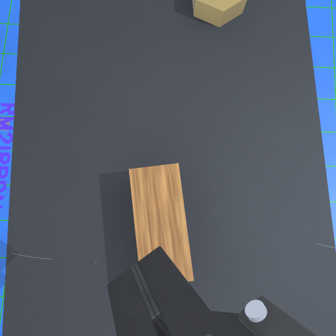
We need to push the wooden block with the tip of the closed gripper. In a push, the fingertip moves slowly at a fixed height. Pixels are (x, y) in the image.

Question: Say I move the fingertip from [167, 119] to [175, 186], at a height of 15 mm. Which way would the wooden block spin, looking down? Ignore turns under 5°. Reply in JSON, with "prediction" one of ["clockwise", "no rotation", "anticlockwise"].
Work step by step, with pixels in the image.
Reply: In the image, it goes mostly down.
The center of mass is at [160, 223].
The push's line passes right of the center of mass.
Pushing down, right of the center of mass, turns it clockwise.
Answer: {"prediction": "clockwise"}
